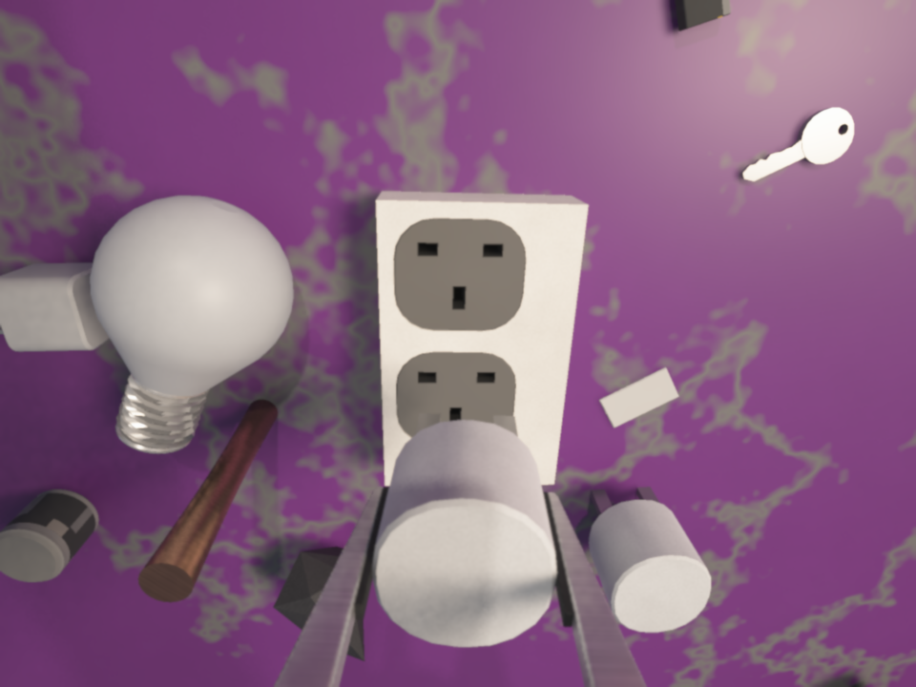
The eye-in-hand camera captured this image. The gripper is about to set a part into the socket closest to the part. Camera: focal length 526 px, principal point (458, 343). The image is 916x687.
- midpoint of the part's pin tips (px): (465, 447)
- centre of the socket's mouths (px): (455, 399)
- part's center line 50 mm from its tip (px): (464, 573)
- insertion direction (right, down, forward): [-0.05, -0.39, 0.92]
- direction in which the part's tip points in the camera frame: [0.02, -0.36, 0.93]
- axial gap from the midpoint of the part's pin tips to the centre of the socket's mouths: 41 mm
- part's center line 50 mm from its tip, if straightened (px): (480, 578)
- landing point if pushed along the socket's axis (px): (459, 385)
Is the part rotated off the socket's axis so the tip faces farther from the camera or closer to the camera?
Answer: farther
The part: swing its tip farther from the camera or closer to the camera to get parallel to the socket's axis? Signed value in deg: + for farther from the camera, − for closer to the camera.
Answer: -2
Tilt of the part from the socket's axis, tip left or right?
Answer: right
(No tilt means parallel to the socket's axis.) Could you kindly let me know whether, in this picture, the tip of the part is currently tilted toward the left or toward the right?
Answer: The tip is tilted toward the right.
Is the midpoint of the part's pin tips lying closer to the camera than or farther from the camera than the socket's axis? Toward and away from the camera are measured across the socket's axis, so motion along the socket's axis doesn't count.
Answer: closer
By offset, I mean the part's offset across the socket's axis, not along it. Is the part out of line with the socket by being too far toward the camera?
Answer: Yes
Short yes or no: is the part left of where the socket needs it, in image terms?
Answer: No
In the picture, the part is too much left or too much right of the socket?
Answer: Too much right
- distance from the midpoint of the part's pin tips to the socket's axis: 6 mm
